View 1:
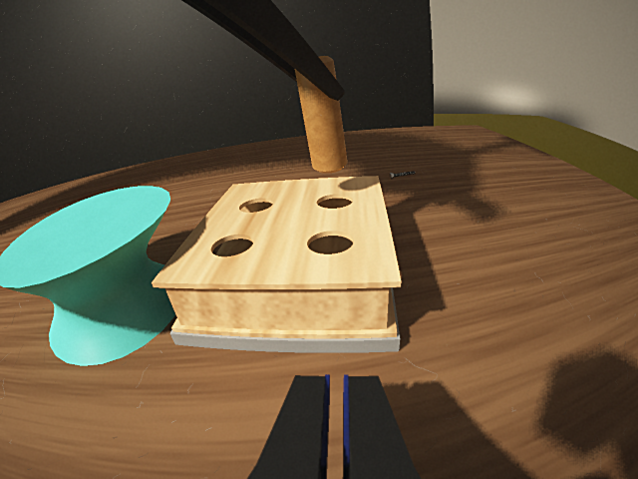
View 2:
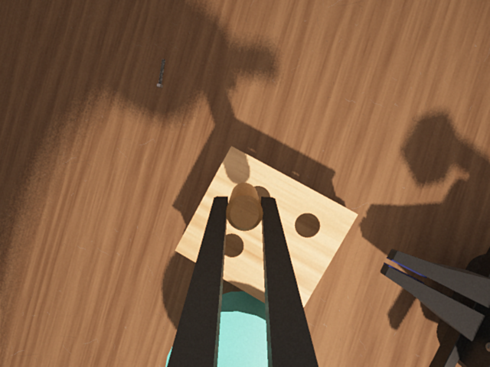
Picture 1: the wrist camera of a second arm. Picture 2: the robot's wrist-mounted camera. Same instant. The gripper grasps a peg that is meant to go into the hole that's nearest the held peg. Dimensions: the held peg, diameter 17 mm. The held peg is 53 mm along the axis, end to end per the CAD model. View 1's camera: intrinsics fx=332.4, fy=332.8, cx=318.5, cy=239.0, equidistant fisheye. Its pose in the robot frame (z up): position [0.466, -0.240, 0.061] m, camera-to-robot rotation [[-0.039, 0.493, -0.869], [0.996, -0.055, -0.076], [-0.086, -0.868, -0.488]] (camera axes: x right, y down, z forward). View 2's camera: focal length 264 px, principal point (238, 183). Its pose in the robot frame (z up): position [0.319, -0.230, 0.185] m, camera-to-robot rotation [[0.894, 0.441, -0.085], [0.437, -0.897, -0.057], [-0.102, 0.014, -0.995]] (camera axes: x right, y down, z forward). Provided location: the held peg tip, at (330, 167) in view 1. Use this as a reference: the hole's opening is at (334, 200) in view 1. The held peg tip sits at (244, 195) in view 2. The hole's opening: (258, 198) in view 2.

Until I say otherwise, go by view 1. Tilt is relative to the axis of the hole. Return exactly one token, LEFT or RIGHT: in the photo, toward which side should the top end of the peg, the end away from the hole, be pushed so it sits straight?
RIGHT
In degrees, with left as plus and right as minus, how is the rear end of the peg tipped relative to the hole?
+3.8°
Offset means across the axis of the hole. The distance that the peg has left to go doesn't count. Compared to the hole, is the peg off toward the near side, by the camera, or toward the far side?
Toward the far side, 9.0 mm.
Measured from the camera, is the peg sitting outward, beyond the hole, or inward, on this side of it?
Outward
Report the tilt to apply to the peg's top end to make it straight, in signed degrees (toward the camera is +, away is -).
-6.8°
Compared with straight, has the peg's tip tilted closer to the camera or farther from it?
Farther from the camera.
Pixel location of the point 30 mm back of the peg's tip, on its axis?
(321, 107)
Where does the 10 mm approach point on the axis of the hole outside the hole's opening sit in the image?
(333, 181)
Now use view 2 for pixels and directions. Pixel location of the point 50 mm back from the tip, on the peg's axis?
(244, 212)
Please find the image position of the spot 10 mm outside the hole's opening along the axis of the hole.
(257, 199)
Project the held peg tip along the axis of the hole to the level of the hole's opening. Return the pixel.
(245, 193)
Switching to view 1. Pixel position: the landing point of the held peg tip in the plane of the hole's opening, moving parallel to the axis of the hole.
(332, 194)
